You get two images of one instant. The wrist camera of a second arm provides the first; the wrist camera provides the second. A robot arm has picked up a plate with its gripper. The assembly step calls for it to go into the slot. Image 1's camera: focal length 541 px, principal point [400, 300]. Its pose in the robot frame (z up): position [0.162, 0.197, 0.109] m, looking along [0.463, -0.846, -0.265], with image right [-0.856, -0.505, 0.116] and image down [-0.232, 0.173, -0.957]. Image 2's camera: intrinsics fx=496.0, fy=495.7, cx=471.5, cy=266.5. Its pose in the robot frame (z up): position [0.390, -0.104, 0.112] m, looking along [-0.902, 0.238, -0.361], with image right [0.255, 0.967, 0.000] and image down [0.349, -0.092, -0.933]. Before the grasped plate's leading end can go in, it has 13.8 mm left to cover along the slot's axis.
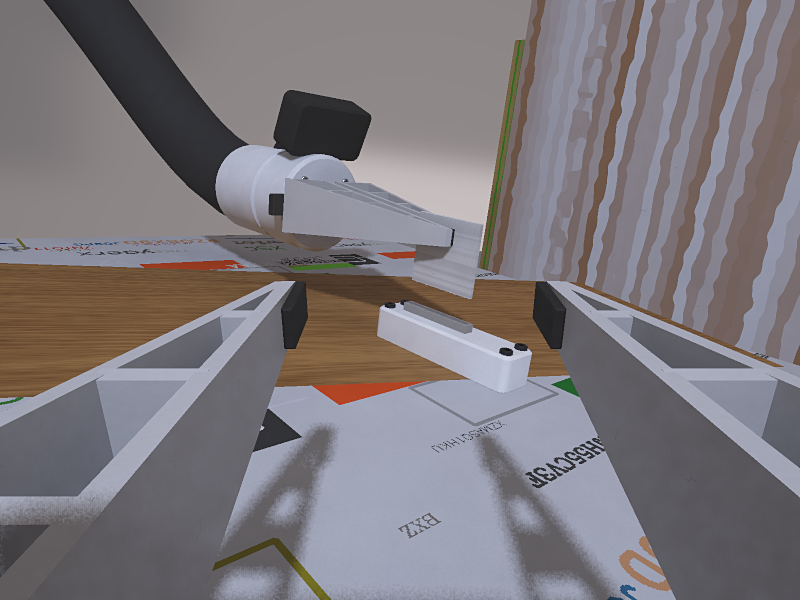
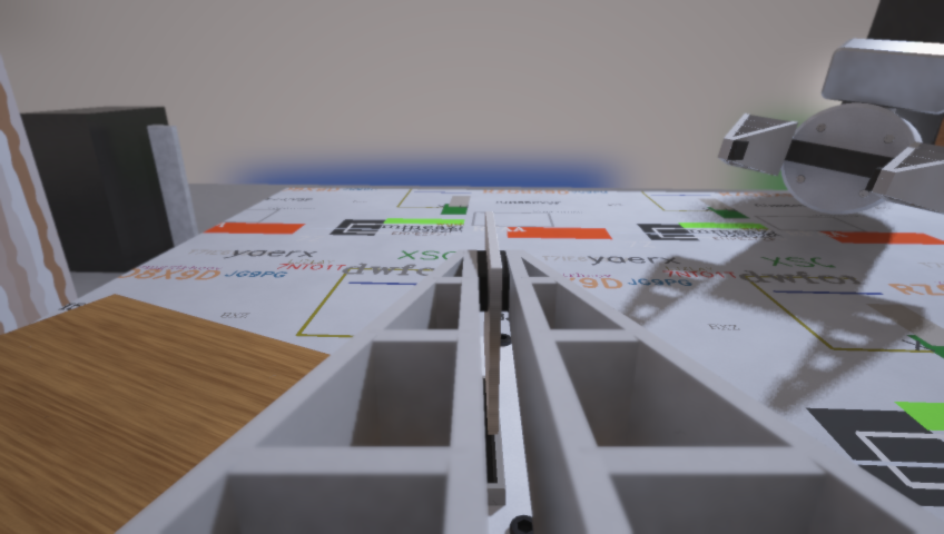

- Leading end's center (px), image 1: [440, 288]
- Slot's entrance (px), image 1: [437, 312]
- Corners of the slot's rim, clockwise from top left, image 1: [408, 302], [411, 301], [468, 323], [465, 324]
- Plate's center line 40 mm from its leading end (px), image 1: [450, 217]
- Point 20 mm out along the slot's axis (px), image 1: [442, 278]
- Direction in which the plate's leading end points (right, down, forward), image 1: [-0.12, 0.96, 0.27]
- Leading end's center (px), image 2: [489, 380]
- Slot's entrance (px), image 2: [489, 422]
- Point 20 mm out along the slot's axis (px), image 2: [490, 359]
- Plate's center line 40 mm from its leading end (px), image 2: [492, 235]
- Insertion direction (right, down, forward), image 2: [0.00, 0.93, 0.36]
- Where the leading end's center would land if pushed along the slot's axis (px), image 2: [489, 422]
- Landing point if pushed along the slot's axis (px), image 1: [437, 312]
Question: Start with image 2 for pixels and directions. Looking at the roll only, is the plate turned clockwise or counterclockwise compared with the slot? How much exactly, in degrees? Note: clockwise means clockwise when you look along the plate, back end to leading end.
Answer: 0 deg
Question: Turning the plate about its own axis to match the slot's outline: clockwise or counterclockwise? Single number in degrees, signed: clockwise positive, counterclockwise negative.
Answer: 0
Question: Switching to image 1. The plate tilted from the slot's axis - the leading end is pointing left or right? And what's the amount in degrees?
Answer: 0 deg
